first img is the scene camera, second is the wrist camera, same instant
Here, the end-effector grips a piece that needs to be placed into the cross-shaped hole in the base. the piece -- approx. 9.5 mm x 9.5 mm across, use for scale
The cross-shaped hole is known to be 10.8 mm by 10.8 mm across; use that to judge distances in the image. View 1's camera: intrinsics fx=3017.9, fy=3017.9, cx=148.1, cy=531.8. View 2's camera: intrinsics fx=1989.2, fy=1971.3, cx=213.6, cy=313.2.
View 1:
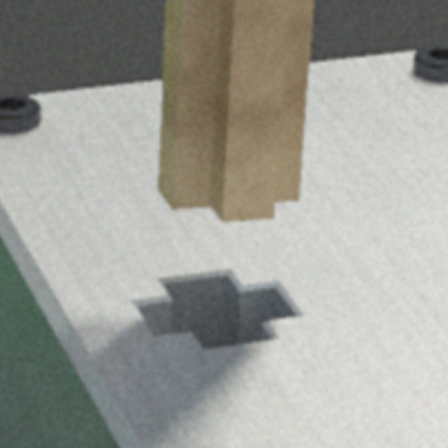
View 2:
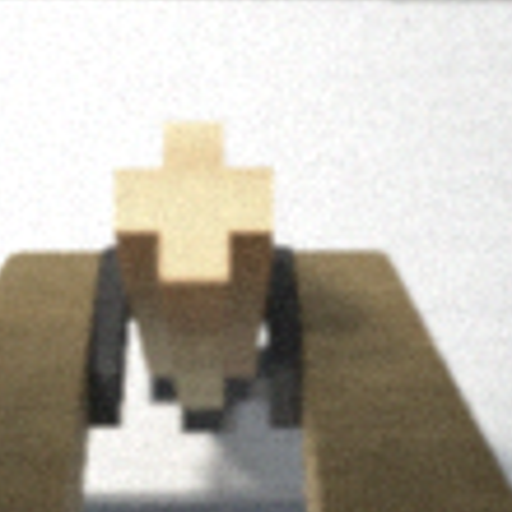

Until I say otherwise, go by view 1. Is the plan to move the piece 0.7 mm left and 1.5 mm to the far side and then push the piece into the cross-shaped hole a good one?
No. That move goes the wrong way. Swing the piece's rear end 4° to the near side, pivoting on its tip. Shift the piece 0.7 mm left and 1.5 mm to the near side. Then slide it straight in.
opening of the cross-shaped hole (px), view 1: (217, 308)
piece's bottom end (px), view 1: (228, 195)
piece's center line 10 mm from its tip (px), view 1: (236, 62)
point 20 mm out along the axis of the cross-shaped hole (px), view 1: (222, 51)
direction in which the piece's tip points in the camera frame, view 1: [-0.04, 0.88, 0.48]
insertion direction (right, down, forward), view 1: [-0.01, 0.85, 0.53]
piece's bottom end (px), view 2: (200, 354)
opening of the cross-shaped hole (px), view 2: (209, 374)
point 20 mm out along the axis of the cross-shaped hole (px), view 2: (221, 353)
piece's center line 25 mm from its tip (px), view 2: (198, 305)
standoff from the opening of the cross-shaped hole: 8.3 mm
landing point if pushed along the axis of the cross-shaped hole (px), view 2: (196, 363)
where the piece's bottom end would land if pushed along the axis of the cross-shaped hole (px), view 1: (226, 298)
